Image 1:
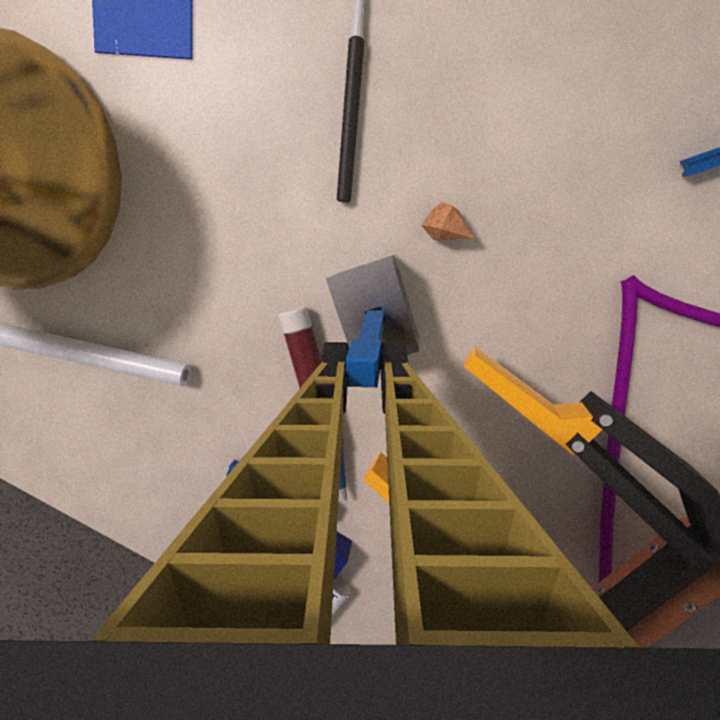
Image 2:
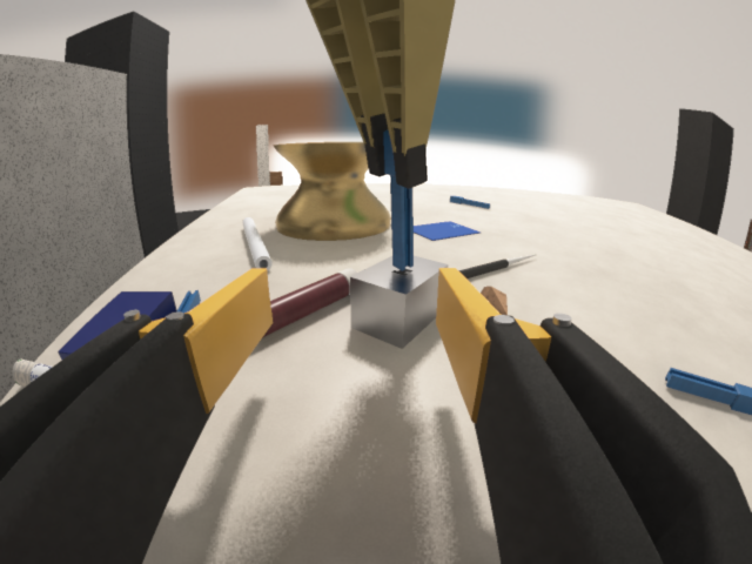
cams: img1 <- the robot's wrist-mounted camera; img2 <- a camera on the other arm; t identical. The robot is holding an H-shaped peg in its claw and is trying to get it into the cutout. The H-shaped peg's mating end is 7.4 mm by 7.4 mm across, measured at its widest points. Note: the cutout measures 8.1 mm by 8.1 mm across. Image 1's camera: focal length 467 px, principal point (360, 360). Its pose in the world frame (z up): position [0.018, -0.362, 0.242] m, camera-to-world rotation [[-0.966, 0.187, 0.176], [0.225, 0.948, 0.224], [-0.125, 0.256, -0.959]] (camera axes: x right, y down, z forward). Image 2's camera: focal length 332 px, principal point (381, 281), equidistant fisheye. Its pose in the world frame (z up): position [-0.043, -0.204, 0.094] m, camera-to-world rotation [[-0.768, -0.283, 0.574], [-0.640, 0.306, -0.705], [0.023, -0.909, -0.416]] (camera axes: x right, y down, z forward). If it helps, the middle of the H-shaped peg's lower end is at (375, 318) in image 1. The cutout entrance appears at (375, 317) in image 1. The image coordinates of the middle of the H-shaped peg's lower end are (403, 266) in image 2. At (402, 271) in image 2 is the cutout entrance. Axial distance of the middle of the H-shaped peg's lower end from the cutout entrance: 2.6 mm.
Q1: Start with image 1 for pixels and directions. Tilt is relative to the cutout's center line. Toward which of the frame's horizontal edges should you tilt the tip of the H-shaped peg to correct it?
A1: Toward the bottom edge
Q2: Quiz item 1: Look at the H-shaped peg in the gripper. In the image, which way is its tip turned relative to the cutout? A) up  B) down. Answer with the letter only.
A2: A
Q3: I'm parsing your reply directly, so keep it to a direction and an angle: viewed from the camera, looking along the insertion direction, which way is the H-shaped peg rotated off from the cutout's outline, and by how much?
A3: clockwise 19°
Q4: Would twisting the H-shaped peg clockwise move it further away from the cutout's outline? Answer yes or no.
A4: Yes
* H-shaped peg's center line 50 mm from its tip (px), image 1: (366, 355)
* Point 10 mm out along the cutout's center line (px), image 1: (373, 320)
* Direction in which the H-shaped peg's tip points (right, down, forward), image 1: [0.10, -0.35, 0.93]
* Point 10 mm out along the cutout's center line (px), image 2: (403, 252)
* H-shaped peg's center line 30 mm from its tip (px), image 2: (402, 209)
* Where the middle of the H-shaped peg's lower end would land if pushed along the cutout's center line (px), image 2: (402, 271)
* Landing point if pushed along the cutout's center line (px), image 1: (375, 317)
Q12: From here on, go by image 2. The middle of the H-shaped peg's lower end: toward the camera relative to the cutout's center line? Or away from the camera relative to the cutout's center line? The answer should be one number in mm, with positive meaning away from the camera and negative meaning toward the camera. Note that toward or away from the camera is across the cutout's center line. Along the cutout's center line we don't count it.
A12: 0
